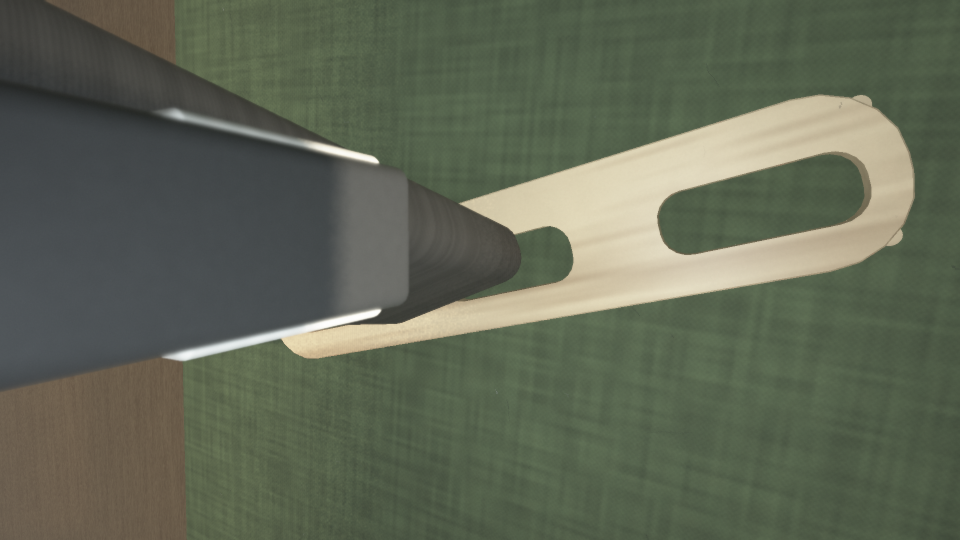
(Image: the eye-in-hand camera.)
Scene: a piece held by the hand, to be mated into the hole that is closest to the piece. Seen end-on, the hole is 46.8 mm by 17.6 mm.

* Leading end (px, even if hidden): (445, 276)
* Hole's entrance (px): (501, 265)
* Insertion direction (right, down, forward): [0.43, -0.10, 0.90]
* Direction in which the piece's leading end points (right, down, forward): [0.41, 0.09, 0.91]
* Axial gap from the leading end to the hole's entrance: 29 mm
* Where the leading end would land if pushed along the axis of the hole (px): (490, 266)
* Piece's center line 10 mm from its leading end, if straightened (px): (425, 280)
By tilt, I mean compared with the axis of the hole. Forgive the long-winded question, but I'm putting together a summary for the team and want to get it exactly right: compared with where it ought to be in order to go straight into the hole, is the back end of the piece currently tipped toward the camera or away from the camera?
Toward
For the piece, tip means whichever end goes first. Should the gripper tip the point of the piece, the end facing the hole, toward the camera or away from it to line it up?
Toward the camera
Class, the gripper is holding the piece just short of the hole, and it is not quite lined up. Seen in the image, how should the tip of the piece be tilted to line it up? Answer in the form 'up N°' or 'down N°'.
up 10°
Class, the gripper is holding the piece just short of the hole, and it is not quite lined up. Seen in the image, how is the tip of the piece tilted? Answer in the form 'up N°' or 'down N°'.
down 10°
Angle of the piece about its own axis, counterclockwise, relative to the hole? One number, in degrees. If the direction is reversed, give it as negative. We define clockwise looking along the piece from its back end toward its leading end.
9
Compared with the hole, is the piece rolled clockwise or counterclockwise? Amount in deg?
9° counterclockwise
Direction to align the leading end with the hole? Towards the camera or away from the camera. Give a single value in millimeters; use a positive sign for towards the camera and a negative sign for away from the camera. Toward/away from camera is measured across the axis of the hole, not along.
4
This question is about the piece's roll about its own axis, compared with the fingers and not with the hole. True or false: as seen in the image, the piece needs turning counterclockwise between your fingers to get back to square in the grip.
False
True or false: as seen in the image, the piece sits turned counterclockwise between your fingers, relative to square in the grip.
True
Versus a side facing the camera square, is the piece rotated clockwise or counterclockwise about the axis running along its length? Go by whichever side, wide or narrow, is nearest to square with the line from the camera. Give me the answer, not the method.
Counterclockwise
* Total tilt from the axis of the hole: 11°
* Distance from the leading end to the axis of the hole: 4 mm
